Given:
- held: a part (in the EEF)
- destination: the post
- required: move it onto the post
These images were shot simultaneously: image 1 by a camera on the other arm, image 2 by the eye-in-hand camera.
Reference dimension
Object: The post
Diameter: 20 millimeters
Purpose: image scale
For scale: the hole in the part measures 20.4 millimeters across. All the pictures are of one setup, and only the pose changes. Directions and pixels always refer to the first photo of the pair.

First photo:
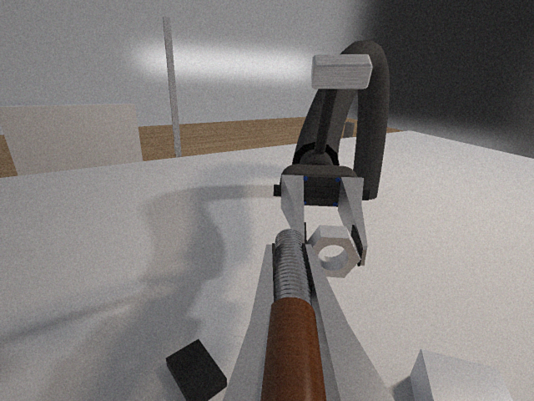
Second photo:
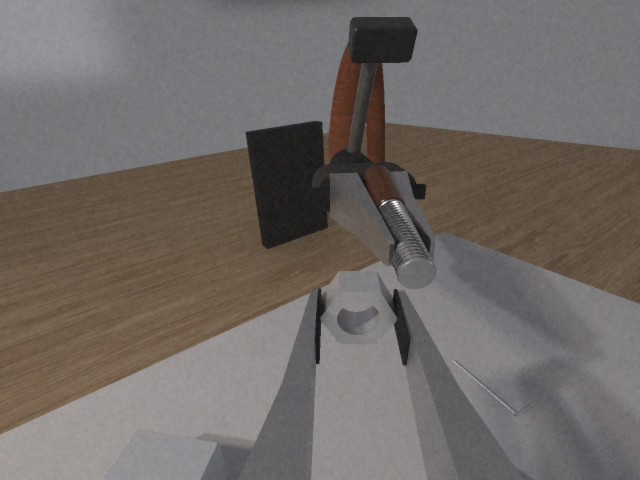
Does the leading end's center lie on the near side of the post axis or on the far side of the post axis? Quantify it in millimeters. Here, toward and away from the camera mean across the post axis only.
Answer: 18.0 mm to the far side
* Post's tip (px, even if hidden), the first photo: (289, 241)
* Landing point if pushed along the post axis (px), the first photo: (333, 259)

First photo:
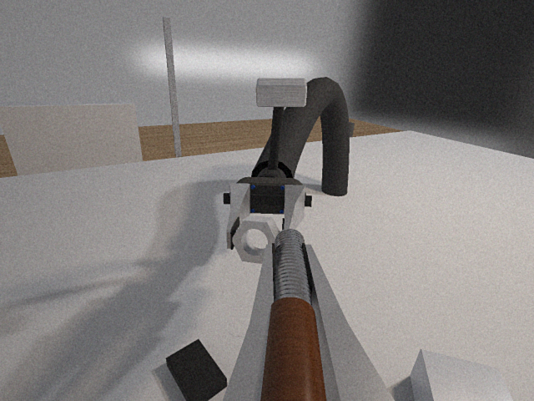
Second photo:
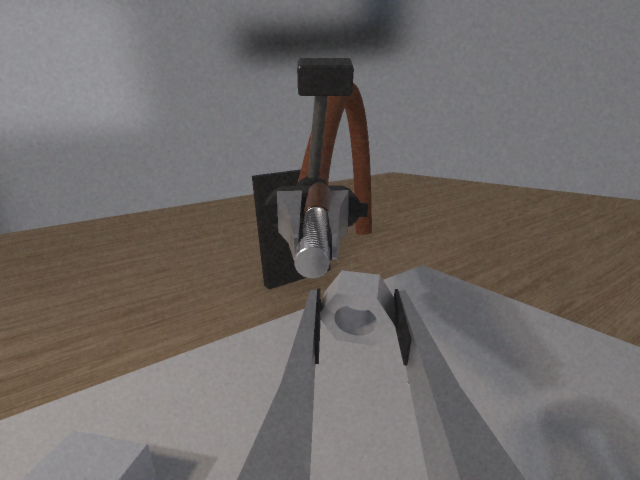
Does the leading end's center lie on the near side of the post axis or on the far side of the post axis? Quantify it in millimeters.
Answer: 12.6 mm to the far side
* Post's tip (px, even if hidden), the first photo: (289, 241)
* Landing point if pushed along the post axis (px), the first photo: (252, 253)

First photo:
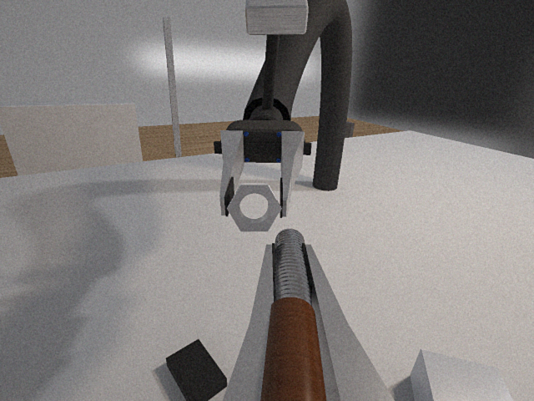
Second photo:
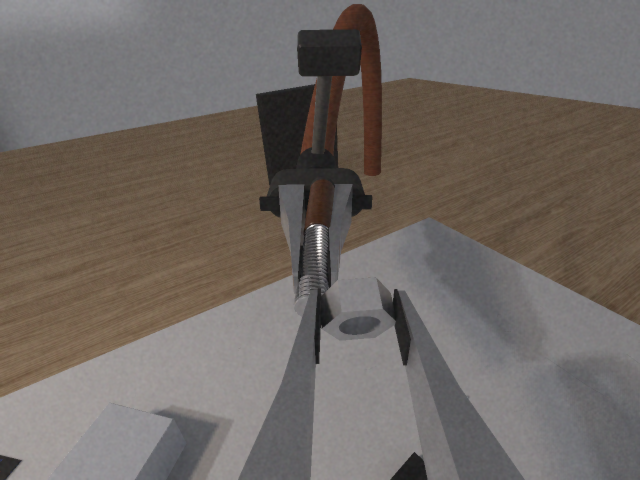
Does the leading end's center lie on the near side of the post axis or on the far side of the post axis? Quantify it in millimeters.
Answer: 17.5 mm to the near side
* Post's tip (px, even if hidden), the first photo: (289, 241)
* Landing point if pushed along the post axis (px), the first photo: (253, 212)

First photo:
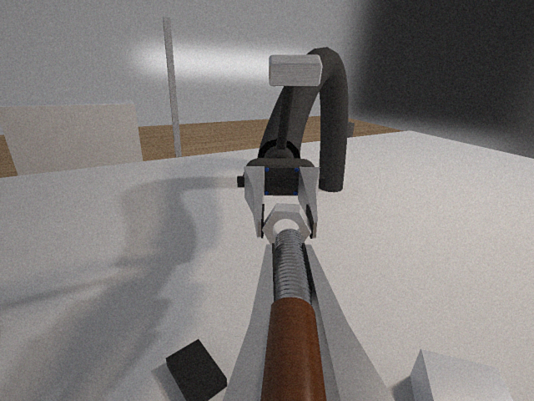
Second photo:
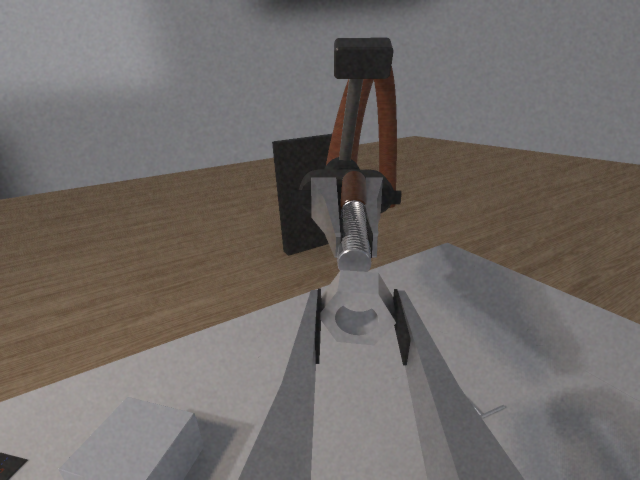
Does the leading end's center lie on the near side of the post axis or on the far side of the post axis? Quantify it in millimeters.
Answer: 4.3 mm to the far side
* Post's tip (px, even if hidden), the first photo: (289, 241)
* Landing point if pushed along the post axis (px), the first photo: (286, 246)

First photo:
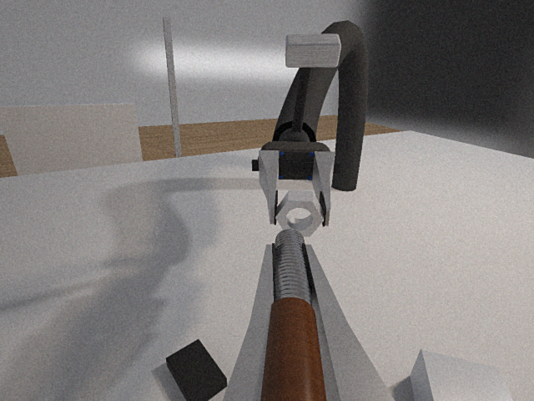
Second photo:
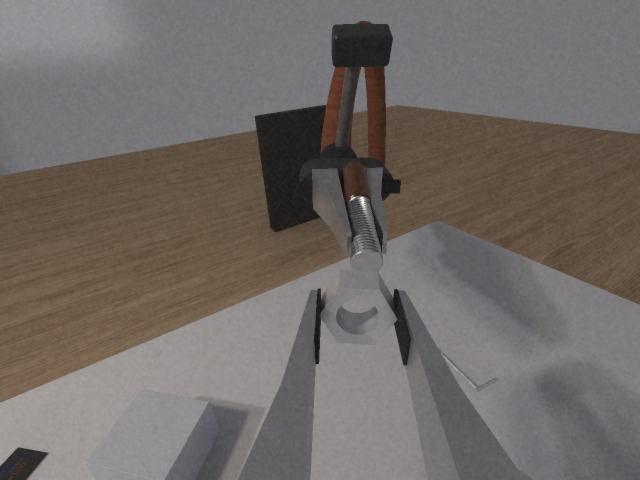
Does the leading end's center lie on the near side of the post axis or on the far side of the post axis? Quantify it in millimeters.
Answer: 1.7 mm to the near side
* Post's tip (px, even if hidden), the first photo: (289, 241)
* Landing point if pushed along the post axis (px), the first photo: (301, 238)
